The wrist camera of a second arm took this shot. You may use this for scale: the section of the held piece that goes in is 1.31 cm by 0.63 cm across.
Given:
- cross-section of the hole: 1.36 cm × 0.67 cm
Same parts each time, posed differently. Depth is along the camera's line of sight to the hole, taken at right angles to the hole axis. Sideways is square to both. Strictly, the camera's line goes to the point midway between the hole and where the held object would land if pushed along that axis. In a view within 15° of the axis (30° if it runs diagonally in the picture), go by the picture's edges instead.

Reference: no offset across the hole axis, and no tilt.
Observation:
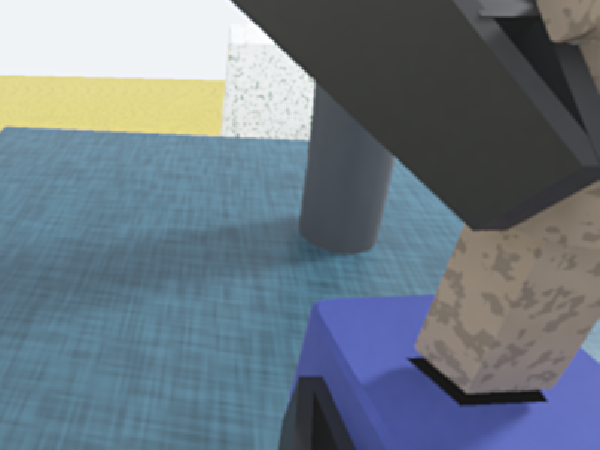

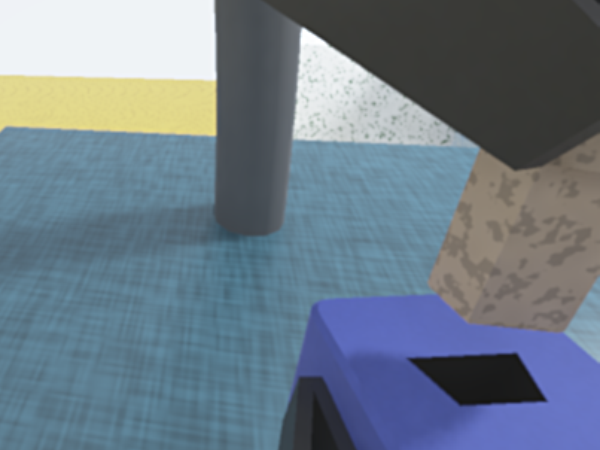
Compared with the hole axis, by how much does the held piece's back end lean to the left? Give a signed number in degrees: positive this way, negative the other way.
0
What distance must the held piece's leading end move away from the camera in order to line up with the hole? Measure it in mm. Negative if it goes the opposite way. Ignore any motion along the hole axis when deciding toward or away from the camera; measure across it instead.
-4.8
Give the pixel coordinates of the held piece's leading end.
(498, 309)
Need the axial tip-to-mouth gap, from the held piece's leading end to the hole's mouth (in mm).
6.3 mm

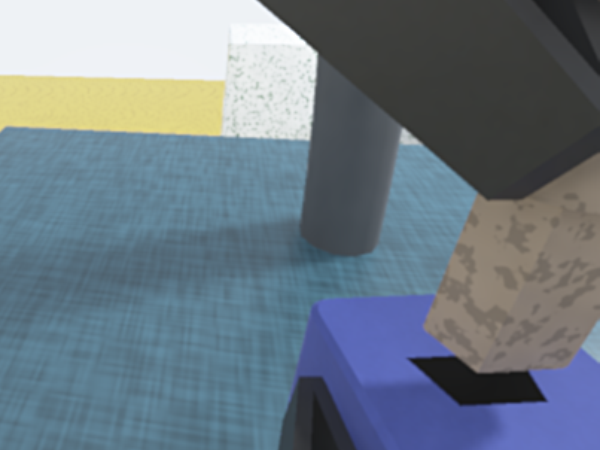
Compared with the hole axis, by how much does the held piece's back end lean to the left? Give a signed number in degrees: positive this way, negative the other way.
0
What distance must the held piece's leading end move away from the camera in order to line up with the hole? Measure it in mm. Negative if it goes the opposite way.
0.0
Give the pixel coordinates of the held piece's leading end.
(498, 348)
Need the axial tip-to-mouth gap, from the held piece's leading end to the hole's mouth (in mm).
4.7 mm

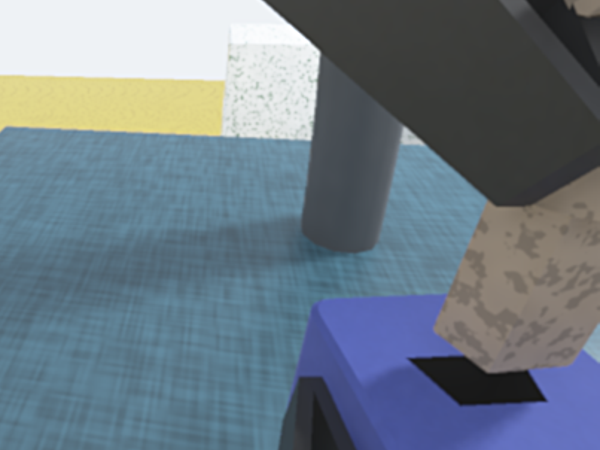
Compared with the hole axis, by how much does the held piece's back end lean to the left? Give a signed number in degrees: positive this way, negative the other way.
0
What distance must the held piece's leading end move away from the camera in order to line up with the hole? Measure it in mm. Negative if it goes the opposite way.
-2.8
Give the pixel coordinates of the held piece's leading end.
(505, 348)
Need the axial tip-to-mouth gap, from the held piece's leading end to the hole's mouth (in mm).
3.1 mm

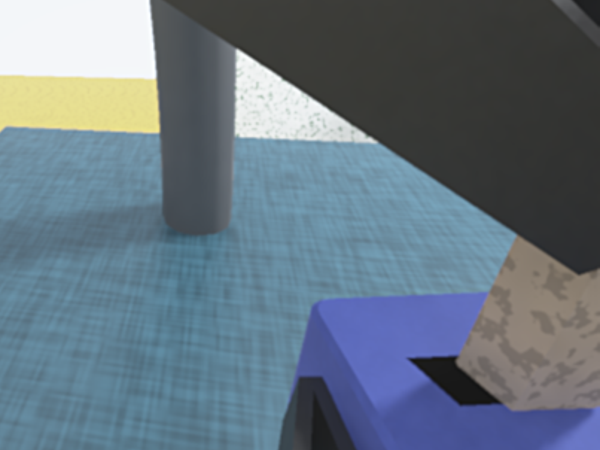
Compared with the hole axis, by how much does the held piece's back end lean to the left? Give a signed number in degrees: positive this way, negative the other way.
0
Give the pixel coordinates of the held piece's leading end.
(531, 385)
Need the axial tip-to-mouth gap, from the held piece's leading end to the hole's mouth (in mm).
0.1 mm

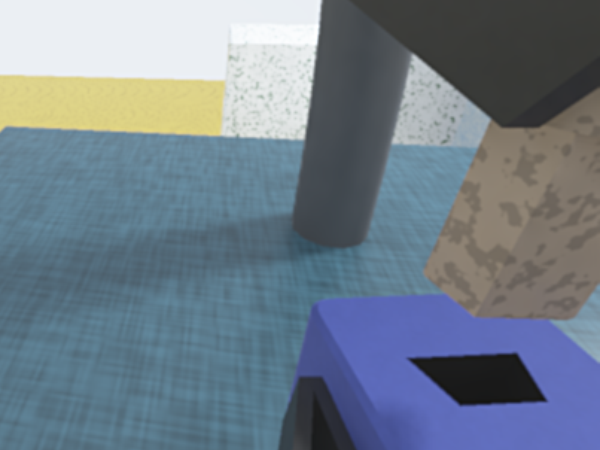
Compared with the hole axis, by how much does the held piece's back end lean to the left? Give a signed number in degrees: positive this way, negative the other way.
-2
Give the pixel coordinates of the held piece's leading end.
(501, 297)
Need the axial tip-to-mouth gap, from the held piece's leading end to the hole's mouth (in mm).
11.0 mm

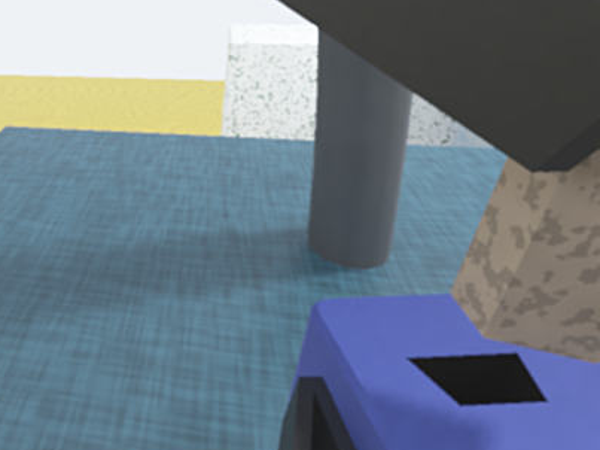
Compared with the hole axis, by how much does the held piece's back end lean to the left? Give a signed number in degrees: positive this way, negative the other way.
0
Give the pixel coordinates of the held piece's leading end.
(527, 329)
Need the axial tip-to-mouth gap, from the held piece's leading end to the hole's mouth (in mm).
8.0 mm
